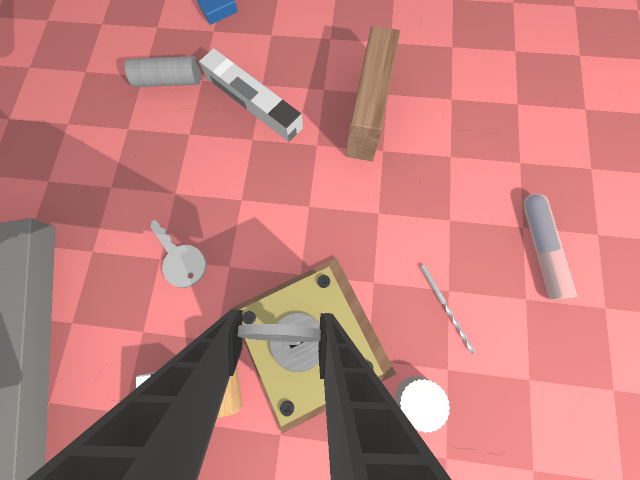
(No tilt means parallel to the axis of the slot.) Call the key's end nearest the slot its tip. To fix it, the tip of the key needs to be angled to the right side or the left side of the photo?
It needs to be angled to the left side.

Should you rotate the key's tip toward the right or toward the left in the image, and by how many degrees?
Toward the left, 3°

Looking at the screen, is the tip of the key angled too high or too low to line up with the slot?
Too low

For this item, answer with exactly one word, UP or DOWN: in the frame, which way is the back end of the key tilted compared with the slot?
UP

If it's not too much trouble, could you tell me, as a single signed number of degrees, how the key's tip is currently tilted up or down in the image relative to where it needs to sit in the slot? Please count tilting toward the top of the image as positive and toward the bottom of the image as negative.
-5°

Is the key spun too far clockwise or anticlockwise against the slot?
clockwise

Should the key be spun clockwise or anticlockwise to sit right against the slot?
anticlockwise

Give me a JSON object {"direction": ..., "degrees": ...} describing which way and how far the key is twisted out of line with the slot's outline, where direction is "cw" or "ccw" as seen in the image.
{"direction": "cw", "degrees": 28}

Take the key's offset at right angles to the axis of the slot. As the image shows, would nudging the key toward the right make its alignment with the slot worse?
No

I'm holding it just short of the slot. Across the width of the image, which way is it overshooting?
To the left.
